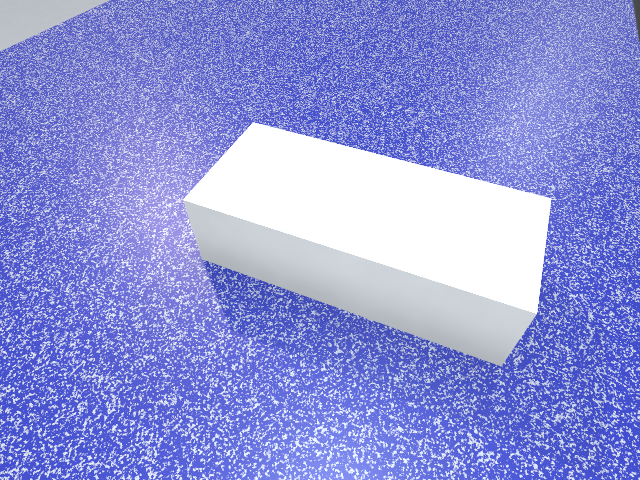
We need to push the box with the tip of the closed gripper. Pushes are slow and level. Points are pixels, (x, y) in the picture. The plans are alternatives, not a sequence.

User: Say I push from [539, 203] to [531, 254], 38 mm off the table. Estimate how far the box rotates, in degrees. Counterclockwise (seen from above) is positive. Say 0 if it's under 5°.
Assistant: -16

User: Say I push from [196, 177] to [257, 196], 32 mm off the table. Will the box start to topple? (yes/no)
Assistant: no
